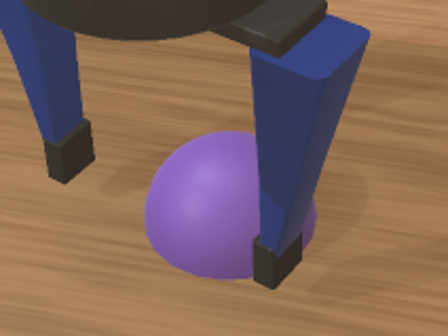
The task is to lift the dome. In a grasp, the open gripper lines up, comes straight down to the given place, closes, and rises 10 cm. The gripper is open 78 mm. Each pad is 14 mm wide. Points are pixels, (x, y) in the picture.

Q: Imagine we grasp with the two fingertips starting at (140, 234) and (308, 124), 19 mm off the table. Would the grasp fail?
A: Yes.
